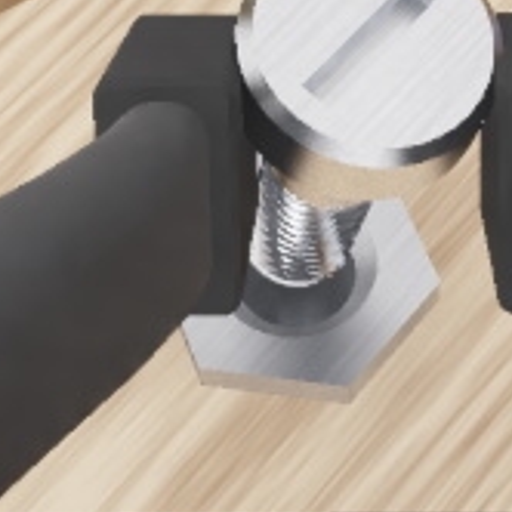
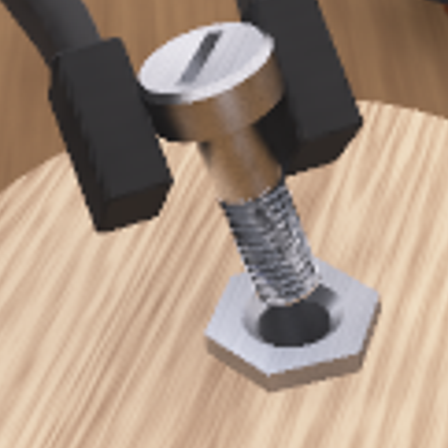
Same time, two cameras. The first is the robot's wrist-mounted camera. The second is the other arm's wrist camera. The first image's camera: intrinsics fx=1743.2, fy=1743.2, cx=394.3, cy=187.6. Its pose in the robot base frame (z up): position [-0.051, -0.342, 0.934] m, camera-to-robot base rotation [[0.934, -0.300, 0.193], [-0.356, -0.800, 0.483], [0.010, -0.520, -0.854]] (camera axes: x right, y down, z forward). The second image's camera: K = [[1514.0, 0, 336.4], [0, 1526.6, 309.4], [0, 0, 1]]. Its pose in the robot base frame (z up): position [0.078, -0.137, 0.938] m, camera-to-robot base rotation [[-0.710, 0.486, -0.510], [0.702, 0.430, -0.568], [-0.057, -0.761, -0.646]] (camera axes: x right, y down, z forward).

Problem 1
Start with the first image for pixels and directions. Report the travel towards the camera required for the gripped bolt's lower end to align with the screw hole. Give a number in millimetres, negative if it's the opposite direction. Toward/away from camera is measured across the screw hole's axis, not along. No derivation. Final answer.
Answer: 0
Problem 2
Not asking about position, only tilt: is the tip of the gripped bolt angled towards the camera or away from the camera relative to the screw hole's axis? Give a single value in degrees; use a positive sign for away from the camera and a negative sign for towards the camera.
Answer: 9
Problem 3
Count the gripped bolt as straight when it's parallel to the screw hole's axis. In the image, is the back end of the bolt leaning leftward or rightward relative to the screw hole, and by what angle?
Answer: Rightward, 10°
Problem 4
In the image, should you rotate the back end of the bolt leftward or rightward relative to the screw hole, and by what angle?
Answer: Leftward, 10°
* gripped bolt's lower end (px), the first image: x=295, y=236
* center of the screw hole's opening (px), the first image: x=294, y=263
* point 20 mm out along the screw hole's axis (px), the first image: x=285, y=144
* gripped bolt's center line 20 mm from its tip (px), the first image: x=331, y=144
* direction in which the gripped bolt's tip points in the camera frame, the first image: [-0.20, 0.39, 0.90]
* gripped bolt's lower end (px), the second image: x=288, y=285
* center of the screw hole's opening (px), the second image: x=292, y=313
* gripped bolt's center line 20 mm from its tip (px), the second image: x=244, y=172
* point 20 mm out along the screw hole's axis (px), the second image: x=282, y=202
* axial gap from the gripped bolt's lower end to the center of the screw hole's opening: 5 mm
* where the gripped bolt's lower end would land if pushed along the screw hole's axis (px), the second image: x=291, y=313
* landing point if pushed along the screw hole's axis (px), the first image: x=297, y=264
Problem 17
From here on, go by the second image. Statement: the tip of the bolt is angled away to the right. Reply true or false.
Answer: true
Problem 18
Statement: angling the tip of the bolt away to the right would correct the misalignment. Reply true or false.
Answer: false
